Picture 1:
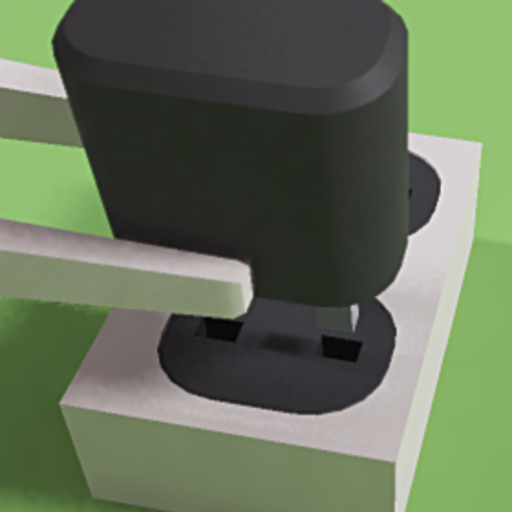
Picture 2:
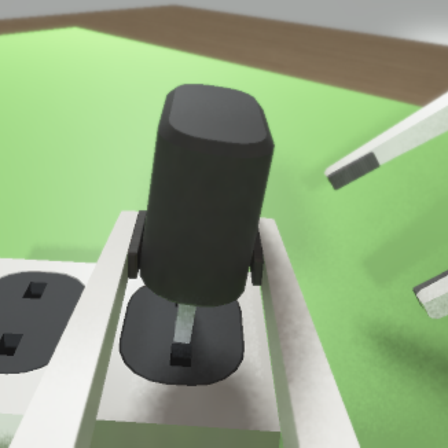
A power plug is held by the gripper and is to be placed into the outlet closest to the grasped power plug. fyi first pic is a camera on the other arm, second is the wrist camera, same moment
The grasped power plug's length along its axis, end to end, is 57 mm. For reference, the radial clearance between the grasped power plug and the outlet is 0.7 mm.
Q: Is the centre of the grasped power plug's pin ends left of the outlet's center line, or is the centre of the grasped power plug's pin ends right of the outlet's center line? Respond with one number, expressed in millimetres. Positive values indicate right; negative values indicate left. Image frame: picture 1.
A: 0
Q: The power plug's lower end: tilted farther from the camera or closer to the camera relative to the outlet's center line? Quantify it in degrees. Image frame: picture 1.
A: farther, 6°
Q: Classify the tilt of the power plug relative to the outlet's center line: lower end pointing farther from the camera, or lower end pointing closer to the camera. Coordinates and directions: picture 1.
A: farther
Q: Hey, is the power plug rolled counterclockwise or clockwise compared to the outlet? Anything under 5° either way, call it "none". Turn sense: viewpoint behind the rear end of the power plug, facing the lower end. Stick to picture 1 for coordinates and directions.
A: none
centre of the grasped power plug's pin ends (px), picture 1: [276, 313]
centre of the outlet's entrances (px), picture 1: [278, 338]
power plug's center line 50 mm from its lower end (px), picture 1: [236, 68]
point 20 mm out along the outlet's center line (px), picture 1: [269, 252]
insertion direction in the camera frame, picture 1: [-0.03, 0.63, 0.77]
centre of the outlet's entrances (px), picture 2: [183, 324]
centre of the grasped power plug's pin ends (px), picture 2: [183, 305]
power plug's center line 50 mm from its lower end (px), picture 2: [212, 136]
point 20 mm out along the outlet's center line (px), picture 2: [185, 262]
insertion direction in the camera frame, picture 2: [-0.03, 0.95, 0.31]
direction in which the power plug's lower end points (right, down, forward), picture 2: [-0.14, 0.94, 0.32]
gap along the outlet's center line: 6 mm
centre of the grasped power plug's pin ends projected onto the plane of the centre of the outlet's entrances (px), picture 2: [183, 324]
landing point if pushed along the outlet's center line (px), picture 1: [278, 338]
